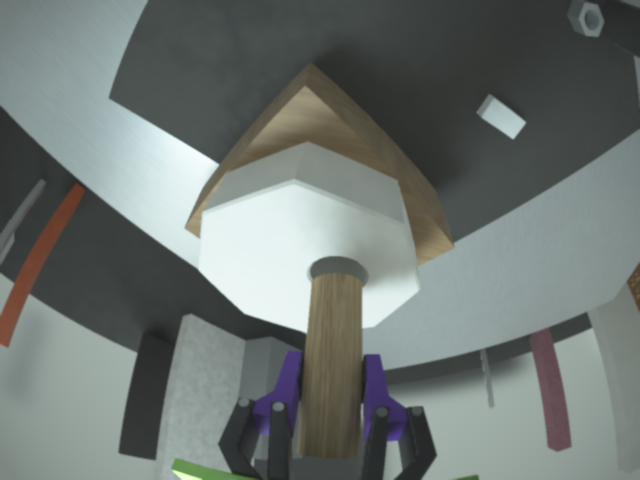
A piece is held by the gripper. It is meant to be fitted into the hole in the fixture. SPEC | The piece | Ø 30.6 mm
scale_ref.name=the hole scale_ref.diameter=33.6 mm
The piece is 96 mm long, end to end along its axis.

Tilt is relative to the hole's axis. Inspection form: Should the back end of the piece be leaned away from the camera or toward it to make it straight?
The back end should be leaned 8° toward the camera.
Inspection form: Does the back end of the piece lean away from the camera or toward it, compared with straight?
The back end leans 8° away from the camera.
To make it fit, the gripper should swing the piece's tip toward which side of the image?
Right
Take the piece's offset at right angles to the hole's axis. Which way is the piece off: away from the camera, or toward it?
away
